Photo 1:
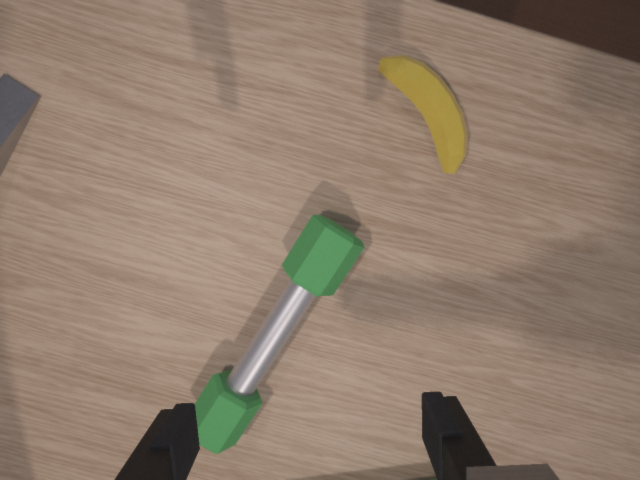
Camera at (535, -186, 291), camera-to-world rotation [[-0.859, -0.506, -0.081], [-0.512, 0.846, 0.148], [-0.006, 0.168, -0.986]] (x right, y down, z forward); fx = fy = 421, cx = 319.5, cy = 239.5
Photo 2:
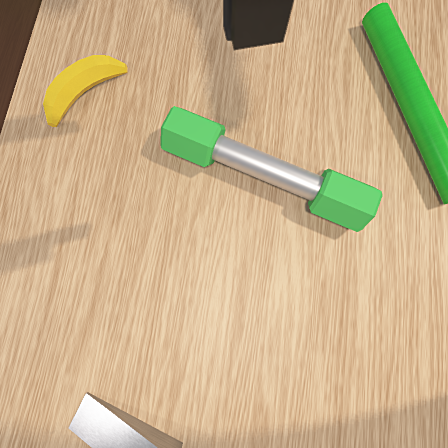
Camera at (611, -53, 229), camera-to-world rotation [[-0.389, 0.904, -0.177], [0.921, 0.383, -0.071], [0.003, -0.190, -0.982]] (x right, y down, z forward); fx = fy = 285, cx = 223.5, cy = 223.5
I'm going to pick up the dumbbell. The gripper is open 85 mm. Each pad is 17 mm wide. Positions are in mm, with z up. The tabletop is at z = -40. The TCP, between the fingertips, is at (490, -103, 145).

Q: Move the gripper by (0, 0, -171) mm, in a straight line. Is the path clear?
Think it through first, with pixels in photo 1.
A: Path of the gripper's tip: (309, 421) to (316, 291)
Height above the table: 185 mm to 14 mm
Nothing is in the way.
Answer: Yes.

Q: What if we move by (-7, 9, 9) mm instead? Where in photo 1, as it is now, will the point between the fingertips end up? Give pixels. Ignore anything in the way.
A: (313, 465)

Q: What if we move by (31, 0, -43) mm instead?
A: (256, 336)

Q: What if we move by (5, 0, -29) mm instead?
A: (301, 377)

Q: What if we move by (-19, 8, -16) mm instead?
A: (339, 435)
